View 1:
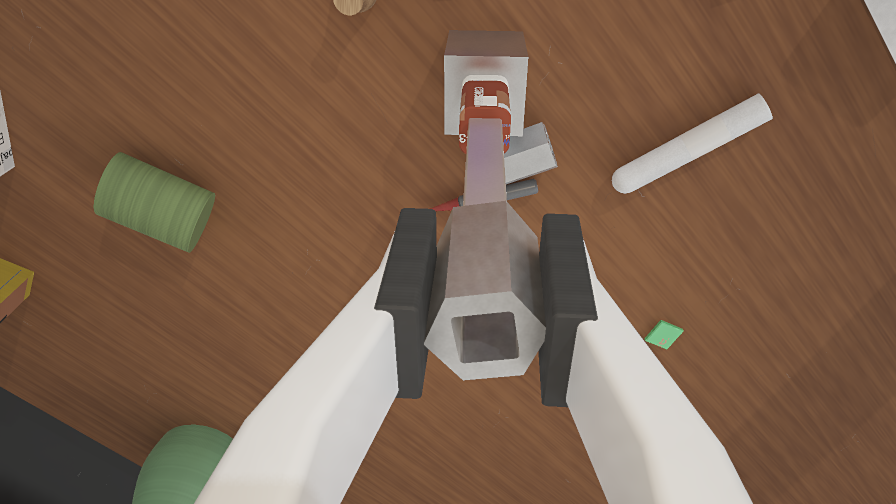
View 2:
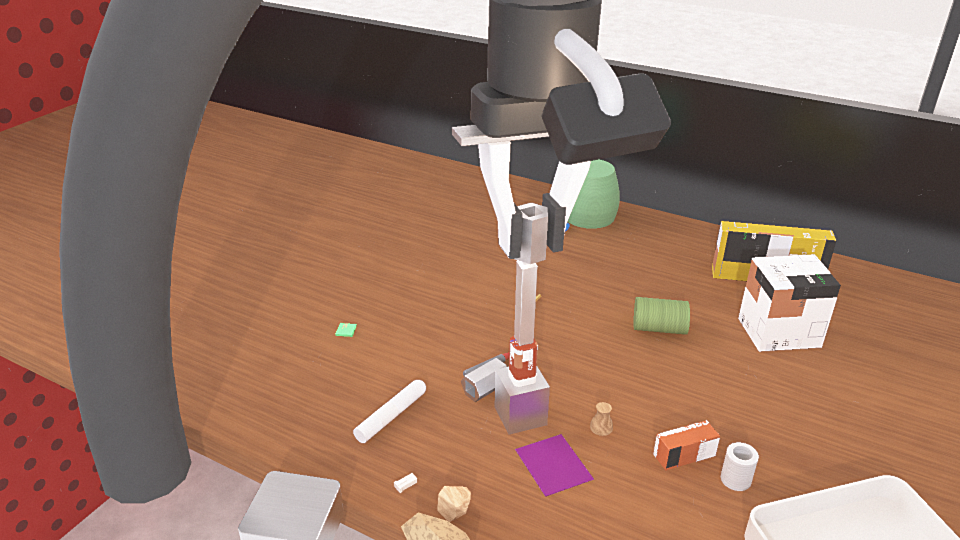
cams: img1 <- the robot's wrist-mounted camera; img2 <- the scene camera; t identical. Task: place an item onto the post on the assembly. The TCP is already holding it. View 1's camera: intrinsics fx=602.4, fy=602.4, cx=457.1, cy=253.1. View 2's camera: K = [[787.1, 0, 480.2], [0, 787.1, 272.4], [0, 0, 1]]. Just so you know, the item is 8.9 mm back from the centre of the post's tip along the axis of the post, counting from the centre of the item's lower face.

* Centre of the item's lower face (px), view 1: (485, 241)
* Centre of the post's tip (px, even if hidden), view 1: (484, 240)
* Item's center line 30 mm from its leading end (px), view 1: (485, 315)
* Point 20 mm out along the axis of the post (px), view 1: (484, 283)
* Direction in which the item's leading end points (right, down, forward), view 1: [0.04, -0.55, 0.83]
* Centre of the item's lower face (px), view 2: (529, 255)
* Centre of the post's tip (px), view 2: (527, 261)
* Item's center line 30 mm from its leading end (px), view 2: (531, 220)
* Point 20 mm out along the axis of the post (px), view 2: (528, 239)
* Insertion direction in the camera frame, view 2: [0.00, 0.84, 0.55]
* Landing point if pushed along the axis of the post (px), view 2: (529, 264)
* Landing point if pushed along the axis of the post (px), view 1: (485, 224)
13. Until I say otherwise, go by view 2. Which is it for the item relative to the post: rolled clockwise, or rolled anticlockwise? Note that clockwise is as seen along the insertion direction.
Anticlockwise
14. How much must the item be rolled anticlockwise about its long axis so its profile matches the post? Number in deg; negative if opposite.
-10
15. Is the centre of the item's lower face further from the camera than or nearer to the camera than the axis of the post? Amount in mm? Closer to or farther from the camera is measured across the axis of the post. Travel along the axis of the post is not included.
Nearer, 4.9 mm
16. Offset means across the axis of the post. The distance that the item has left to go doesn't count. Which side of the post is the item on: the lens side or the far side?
the lens side
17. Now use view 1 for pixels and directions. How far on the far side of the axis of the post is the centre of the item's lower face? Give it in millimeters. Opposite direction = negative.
-5.2
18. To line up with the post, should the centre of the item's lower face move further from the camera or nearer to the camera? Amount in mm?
Further, 5.2 mm
